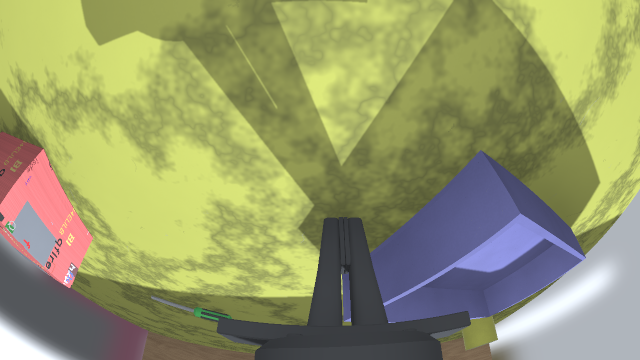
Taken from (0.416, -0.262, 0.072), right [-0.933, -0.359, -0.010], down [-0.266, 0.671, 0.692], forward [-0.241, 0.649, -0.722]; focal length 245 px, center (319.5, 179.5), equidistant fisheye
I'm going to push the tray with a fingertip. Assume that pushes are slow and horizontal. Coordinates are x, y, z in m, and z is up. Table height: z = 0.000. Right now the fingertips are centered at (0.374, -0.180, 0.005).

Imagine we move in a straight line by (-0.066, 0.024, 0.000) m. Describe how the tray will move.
It slides, and turns counterclockwise by about 10° (seen from above).
